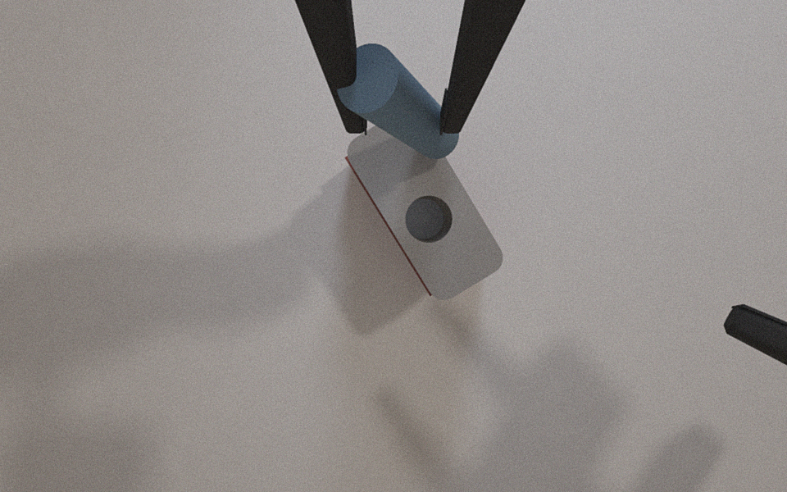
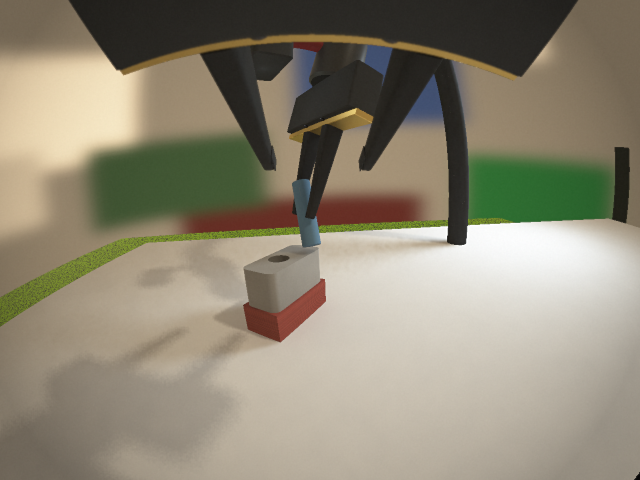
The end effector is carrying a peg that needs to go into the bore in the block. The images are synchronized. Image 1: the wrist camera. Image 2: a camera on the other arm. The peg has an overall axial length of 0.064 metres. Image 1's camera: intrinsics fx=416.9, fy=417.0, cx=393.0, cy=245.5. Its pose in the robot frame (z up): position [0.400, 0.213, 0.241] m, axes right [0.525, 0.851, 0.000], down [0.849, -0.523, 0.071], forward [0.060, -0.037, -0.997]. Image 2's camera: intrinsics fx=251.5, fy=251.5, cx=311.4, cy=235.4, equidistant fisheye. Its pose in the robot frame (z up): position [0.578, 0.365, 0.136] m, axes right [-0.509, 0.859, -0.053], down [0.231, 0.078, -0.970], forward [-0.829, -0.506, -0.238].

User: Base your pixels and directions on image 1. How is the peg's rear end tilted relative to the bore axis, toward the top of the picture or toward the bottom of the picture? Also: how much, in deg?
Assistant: up, 3.6°

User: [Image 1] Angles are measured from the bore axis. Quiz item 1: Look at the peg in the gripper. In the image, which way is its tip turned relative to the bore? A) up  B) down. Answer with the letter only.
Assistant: B

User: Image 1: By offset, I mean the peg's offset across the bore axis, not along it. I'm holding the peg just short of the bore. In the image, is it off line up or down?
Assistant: up

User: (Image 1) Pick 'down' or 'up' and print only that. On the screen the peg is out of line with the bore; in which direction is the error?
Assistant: up

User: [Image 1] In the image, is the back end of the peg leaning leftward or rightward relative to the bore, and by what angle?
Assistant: Leftward, 22.7°

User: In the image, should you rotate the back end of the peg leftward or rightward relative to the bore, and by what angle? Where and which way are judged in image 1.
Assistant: Rightward, 22.7°

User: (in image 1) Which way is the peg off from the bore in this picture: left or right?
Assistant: right

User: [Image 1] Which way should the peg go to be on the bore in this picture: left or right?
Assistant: left
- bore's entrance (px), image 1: [428, 219]
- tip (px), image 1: [437, 136]
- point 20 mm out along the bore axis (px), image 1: [433, 219]
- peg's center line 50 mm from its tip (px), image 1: [387, 95]
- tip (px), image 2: [311, 245]
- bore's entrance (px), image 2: [278, 258]
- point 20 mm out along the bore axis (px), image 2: [276, 237]
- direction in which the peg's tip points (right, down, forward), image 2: [0.17, 0.97, -0.14]
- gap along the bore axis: 7.2 mm
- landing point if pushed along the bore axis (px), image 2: [312, 252]
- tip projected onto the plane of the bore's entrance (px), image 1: [435, 139]

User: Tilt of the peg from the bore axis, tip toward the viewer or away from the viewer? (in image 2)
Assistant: toward

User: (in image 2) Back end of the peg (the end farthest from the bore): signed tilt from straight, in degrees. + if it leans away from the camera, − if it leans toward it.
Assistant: 22.4°

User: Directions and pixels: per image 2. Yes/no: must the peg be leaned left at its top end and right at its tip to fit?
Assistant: no

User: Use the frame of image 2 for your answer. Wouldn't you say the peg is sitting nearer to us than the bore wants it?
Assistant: No

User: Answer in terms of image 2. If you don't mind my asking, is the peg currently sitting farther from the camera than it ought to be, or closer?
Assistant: farther
